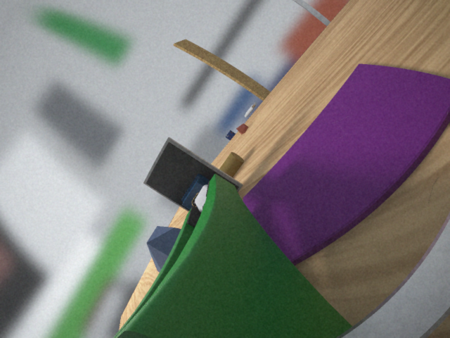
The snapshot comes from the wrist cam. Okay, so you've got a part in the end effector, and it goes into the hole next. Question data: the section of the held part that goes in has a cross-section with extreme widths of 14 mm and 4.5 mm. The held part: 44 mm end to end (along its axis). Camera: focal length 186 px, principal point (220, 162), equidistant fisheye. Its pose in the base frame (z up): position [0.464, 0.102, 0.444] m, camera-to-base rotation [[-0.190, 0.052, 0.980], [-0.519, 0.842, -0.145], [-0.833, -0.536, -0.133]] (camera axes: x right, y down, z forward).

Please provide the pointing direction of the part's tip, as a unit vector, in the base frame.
[1.00, 0.01, 0.02]
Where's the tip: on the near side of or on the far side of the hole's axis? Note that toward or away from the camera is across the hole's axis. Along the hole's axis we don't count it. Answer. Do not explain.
near side
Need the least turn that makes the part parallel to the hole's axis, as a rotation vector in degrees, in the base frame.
[0, 1, -21]
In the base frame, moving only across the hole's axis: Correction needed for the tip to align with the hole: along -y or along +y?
+y
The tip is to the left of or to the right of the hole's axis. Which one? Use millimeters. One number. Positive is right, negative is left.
2.4
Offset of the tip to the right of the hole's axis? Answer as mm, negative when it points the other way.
2.4
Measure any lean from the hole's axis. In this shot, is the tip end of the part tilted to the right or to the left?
It's tilted to the left.
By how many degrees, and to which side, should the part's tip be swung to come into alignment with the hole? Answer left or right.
8 degrees, right
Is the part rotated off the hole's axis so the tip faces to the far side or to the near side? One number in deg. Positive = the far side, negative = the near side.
19
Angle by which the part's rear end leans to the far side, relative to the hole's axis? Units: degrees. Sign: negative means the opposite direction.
-19
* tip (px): (201, 193)
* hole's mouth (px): (197, 199)
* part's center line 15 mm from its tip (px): (204, 196)
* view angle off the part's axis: 9°
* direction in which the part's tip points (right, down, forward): [-0.21, 0.05, 0.98]
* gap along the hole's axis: 3.4 mm
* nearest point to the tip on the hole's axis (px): (196, 200)
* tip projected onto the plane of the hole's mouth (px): (202, 192)
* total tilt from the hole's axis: 21°
